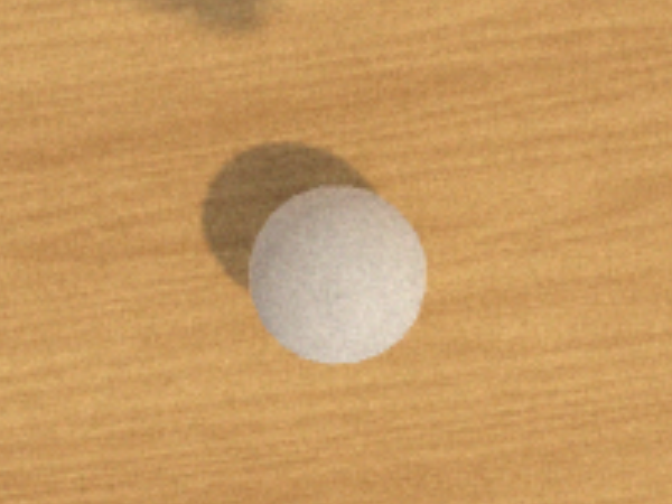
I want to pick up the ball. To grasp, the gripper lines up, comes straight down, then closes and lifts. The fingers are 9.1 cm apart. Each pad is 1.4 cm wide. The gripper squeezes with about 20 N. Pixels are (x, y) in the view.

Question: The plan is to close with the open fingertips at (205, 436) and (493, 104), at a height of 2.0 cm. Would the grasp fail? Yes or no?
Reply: No
